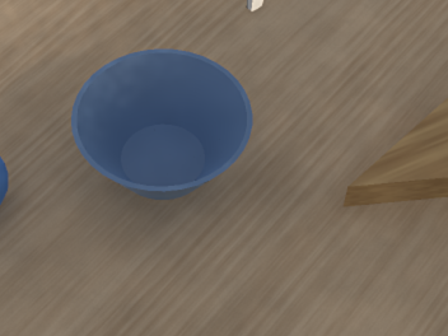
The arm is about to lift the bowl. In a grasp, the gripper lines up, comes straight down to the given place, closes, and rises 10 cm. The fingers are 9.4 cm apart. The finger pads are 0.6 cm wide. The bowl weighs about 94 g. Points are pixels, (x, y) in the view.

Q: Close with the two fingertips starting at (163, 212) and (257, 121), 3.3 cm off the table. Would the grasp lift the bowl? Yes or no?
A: No
